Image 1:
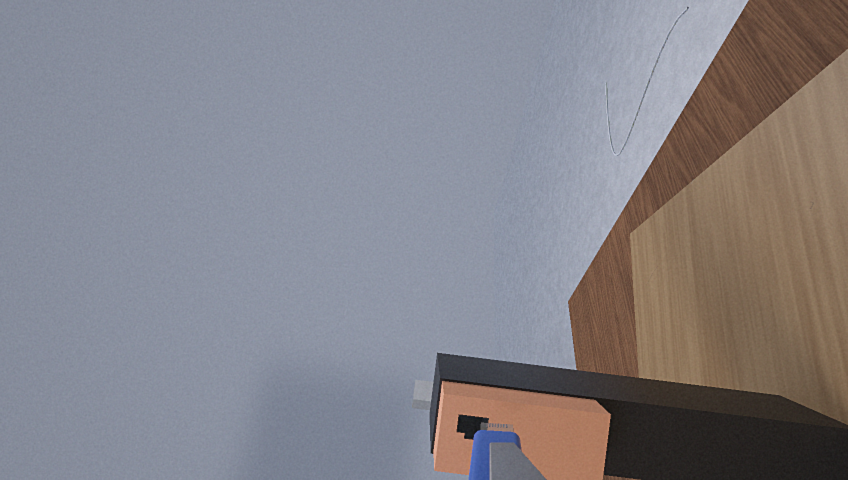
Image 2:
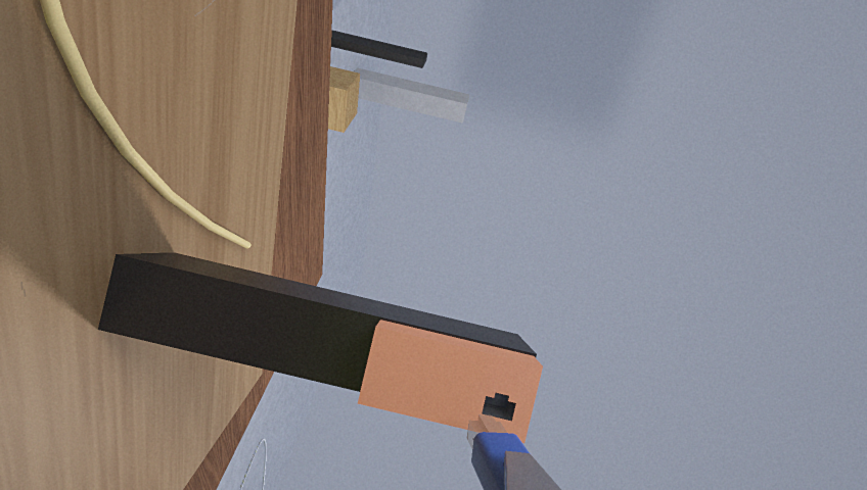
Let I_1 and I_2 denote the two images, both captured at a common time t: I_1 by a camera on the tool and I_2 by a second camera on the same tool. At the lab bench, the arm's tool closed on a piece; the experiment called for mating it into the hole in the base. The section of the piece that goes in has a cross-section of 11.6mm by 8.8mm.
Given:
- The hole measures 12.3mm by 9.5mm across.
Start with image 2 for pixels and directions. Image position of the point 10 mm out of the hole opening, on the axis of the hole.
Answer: (502, 417)

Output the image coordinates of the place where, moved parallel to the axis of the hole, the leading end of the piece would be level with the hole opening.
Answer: (479, 414)

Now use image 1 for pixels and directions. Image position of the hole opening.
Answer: (472, 425)

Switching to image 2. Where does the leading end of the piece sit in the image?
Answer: (483, 429)

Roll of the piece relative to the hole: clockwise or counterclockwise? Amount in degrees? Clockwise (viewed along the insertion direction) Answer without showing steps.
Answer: counterclockwise, 7 deg

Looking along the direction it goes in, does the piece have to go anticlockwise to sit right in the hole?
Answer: No

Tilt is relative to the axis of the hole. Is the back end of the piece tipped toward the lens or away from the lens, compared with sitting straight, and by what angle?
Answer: Away from the lens, 6°

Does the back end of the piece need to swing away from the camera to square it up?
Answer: No

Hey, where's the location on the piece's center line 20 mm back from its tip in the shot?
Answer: (499, 457)

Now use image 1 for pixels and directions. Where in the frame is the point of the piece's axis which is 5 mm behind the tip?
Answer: (496, 437)

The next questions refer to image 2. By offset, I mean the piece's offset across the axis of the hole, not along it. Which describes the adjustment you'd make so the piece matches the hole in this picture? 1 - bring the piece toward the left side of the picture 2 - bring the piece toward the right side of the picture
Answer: 2

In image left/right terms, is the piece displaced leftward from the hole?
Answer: Yes

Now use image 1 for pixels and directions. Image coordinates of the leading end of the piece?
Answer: (496, 432)

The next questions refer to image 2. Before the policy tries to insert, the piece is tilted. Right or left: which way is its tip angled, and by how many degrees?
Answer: Left, 7 degrees

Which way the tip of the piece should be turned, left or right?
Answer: It should be turned to the right.

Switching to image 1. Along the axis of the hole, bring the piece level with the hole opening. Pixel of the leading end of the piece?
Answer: (491, 416)

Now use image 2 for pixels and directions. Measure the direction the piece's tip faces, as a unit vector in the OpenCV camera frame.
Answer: [-0.15, -0.06, 0.99]

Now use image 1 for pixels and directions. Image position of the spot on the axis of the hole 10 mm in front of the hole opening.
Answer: (475, 435)

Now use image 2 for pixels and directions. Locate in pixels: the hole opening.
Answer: (498, 408)

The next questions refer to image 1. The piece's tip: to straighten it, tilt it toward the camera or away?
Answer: Toward, by 5°.
